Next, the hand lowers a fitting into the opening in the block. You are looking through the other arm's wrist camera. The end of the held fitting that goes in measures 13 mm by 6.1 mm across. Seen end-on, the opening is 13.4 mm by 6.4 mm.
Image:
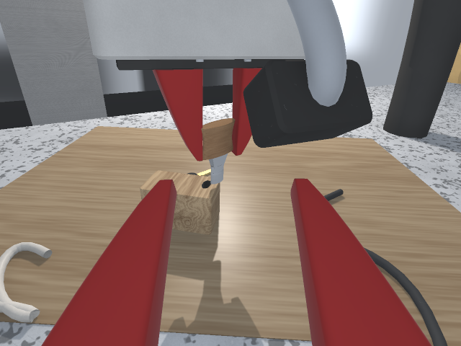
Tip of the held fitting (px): (216, 181)
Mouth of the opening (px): (206, 184)
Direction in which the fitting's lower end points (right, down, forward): [-0.05, 0.83, 0.55]
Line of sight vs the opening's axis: 60 deg
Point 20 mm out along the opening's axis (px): (206, 163)
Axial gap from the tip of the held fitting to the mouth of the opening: 4.6 mm
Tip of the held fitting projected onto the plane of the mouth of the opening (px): (216, 185)
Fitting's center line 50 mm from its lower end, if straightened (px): (217, 125)
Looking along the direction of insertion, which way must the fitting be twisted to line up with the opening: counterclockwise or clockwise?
counterclockwise
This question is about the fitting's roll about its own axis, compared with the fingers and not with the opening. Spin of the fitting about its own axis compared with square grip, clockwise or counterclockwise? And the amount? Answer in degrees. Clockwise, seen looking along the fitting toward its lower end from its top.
Unclear from this view: somewhere between 1 deg counterclockwise and 32 deg counterclockwise. I'd look again from closer, or from another side.
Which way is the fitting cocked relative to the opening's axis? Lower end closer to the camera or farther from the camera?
Farther
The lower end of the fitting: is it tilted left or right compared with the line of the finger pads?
Right
